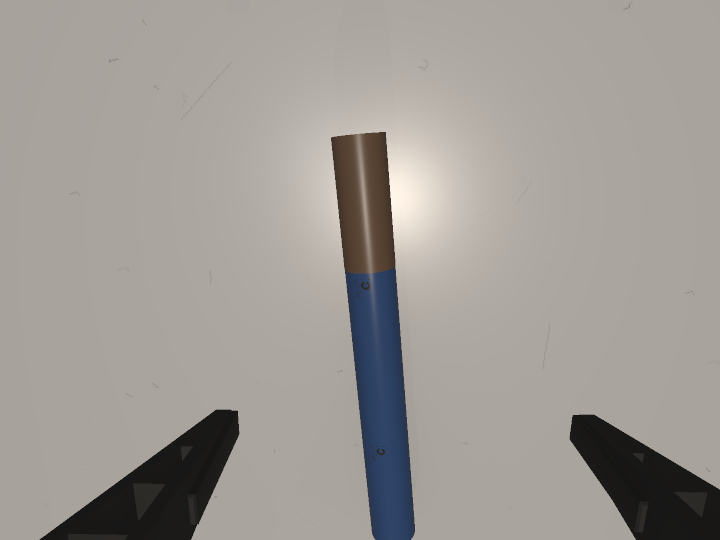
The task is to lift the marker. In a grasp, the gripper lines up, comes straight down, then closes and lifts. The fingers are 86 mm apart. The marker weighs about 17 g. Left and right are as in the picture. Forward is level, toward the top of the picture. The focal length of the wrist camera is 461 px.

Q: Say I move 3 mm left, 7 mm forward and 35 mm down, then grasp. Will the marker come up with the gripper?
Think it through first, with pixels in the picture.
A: Open fingertips: [256, 344] and [517, 347]
Their height above the table: 8 mm
Way in: clear.
The fingers overlap it by 8 mm from their tips.
Width at the pads: 16 mm
Once gripped, the pads press on it about 5° from head-on.
Weight: about 17 g
Center of mass: [377, 353], 3 mm horizontally from the middle of where it's gripped
The pads can hold that.
Answer: Yes.
